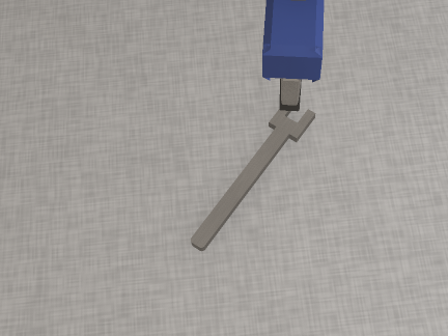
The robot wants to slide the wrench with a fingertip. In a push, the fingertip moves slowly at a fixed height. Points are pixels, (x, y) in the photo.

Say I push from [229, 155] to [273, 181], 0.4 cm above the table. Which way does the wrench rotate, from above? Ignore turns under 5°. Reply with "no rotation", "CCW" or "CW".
CCW
